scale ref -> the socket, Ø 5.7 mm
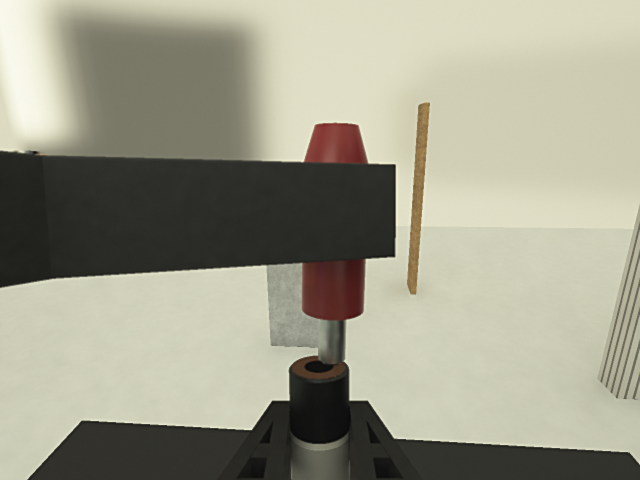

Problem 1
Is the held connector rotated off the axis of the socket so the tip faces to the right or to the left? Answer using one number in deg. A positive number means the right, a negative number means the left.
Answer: -1.7
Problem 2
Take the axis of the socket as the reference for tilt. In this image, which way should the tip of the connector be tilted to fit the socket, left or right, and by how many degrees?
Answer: Right, 1.7 degrees
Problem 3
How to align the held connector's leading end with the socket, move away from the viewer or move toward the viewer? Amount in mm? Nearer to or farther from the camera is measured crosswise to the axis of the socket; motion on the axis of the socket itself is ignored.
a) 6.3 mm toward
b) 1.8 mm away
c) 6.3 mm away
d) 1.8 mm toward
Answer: d
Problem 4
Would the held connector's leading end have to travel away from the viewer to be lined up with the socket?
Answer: no
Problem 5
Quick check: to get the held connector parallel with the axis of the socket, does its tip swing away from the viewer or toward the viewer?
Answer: toward
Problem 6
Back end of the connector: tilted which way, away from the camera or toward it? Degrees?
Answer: Toward the camera, 5.1°
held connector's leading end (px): [331, 360]
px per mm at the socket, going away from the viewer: 2.2
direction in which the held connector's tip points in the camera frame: [-0.01, 0.98, 0.18]
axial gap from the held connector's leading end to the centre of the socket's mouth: 0.3 mm
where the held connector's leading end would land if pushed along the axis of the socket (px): [331, 362]
